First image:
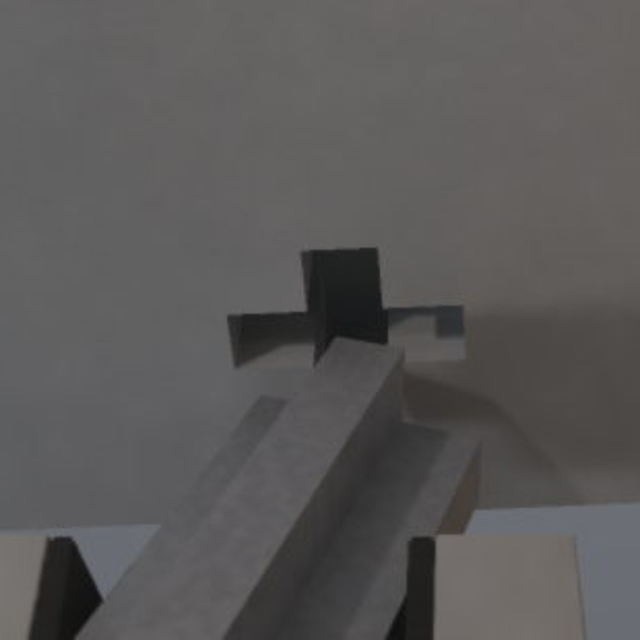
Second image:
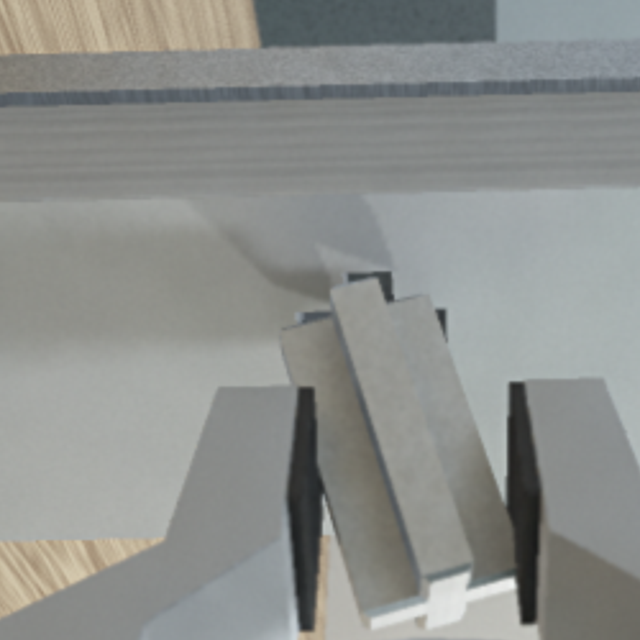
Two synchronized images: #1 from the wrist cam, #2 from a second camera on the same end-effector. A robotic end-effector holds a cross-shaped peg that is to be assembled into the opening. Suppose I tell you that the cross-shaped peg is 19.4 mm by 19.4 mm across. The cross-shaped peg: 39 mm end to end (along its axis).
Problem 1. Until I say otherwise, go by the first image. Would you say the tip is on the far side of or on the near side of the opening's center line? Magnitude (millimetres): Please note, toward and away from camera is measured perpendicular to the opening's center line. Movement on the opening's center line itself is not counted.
6.6 mm to the far side

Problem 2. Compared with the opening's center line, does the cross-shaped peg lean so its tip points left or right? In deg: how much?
18.3° right

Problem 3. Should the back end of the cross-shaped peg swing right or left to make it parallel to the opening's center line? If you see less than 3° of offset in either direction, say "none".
right

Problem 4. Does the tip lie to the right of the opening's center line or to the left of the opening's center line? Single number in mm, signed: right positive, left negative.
2.4

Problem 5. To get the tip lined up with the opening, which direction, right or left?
left

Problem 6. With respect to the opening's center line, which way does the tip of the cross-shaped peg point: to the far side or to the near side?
far side
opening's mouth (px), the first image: x=347, y=337
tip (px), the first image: x=371, y=441
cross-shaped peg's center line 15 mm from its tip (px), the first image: x=304, y=553
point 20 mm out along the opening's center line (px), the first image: x=335, y=539
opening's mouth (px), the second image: x=372, y=327
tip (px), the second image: x=353, y=319
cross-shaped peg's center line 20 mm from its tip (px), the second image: x=398, y=458
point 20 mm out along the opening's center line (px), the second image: x=367, y=442
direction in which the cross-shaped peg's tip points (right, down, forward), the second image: [-0.30, -0.87, 0.39]
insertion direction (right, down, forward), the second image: [-0.01, -0.76, 0.65]
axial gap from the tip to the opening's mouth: 5.3 mm
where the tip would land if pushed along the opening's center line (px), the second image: x=354, y=290
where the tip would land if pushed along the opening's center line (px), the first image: x=373, y=393
